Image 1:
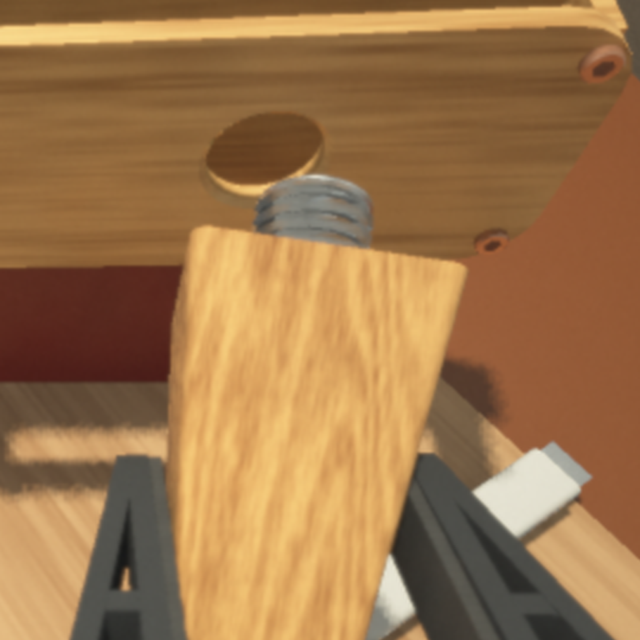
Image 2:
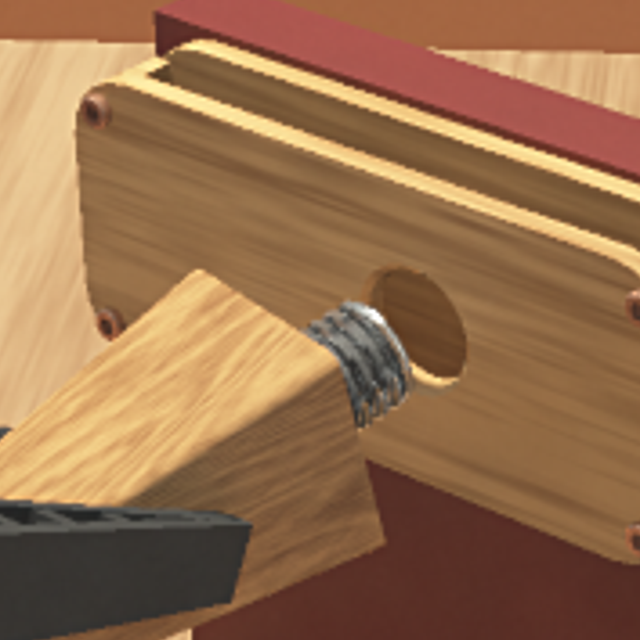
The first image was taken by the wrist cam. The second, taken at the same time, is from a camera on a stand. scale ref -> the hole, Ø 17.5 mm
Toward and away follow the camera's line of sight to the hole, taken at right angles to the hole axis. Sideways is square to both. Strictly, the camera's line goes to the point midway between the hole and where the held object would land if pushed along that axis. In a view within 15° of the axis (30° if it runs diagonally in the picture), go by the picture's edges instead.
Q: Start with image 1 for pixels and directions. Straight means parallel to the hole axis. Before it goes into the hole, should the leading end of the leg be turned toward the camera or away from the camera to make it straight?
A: away
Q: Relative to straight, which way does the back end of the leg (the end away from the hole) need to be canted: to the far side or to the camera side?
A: Camera side
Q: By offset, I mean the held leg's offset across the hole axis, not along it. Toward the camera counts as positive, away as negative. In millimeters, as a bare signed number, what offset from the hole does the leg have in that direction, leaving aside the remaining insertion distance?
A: 2.3
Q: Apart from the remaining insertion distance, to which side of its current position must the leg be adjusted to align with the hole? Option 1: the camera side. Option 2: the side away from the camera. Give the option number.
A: 2
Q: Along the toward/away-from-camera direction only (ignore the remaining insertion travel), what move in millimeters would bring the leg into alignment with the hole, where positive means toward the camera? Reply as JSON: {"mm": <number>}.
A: {"mm": -2.3}
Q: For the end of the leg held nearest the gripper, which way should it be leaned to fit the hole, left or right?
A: right
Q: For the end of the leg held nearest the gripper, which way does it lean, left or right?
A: left
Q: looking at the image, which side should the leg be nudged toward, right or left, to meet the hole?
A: left
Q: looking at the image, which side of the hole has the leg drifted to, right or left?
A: right
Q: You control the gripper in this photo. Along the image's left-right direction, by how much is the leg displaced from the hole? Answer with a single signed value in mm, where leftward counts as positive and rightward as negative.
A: -5.7 mm
